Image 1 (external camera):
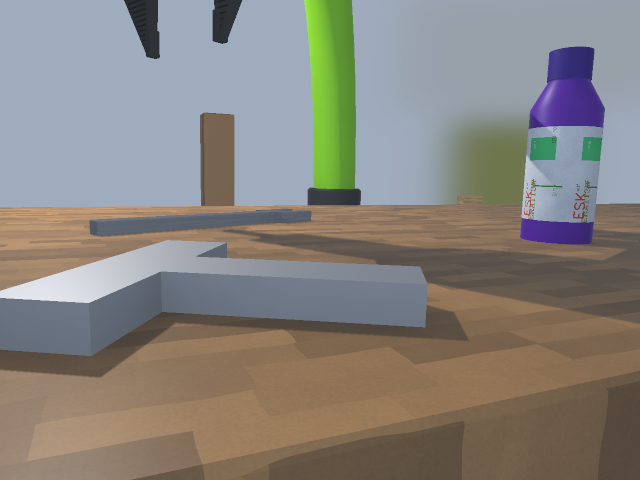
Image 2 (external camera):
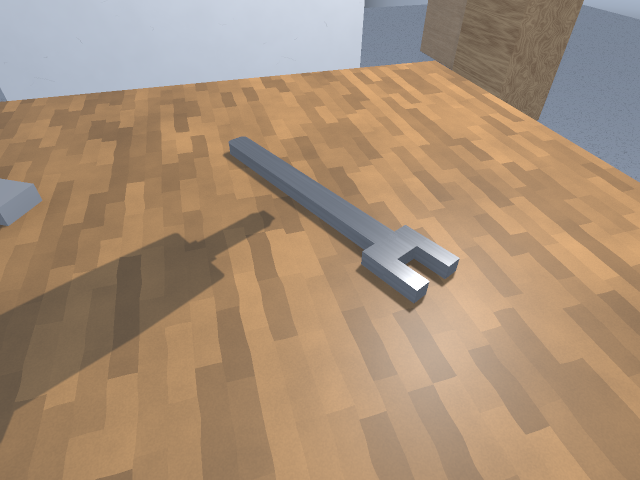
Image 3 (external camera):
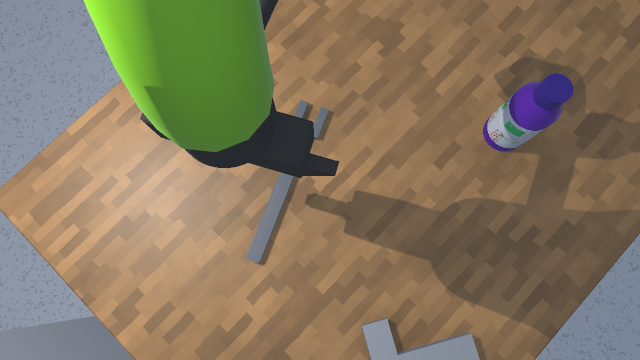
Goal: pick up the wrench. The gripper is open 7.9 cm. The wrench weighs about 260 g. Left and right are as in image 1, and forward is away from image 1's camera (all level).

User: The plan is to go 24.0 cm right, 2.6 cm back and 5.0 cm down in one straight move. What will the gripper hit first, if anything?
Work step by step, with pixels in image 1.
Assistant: Path of the gripper's tip: (184, 50) to (500, 119)
Height above the table: 13.6 cm to 8.6 cm
After 22.4 cm, a finger hits the bottle at (537, 108).
Answer: The bottle
